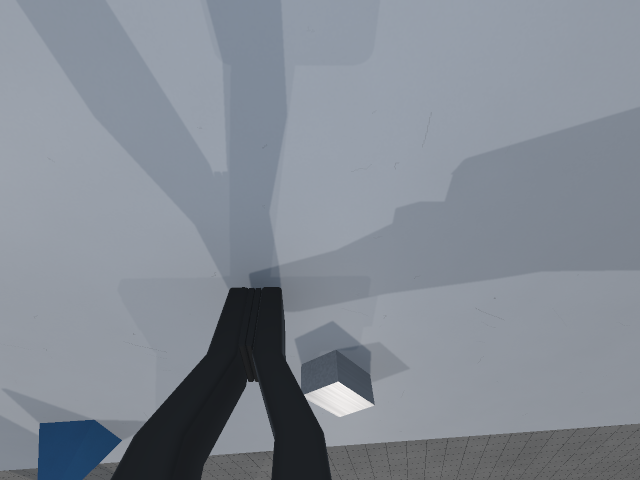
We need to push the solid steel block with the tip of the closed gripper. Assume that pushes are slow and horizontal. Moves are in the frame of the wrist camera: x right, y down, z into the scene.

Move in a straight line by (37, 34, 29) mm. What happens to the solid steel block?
It slides, and turns clockwise by about 40° (seen from above).

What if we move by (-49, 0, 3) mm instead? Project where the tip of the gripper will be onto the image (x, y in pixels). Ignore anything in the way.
(137, 305)

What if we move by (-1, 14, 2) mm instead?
(257, 343)
